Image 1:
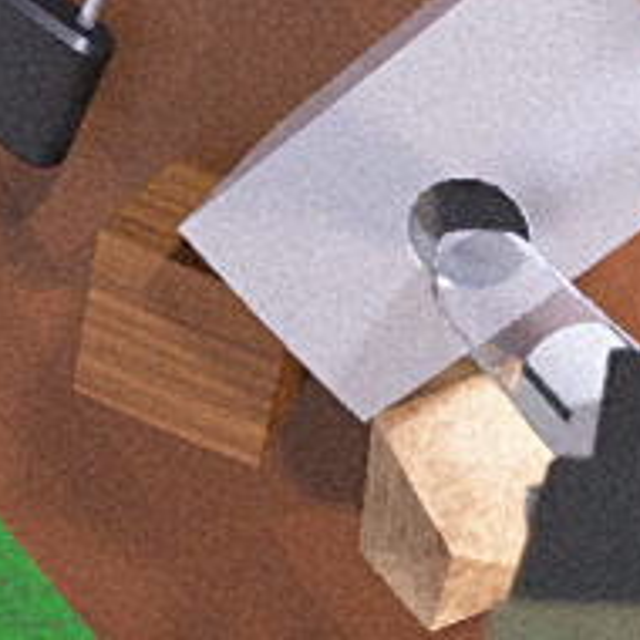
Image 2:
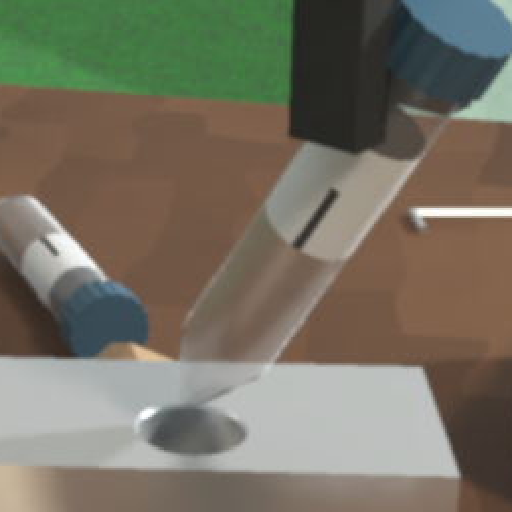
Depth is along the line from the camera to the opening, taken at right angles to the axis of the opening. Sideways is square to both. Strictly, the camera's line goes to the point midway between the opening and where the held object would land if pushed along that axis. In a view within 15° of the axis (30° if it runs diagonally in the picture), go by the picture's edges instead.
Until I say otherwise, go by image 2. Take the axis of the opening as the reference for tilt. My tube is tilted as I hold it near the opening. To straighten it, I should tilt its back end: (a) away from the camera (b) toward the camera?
a
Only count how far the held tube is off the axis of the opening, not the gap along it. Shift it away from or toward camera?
Toward
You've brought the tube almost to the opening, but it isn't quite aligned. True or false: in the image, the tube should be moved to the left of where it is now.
False
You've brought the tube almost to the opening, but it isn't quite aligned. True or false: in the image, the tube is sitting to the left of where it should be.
True
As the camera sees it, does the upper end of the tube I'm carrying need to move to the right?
No
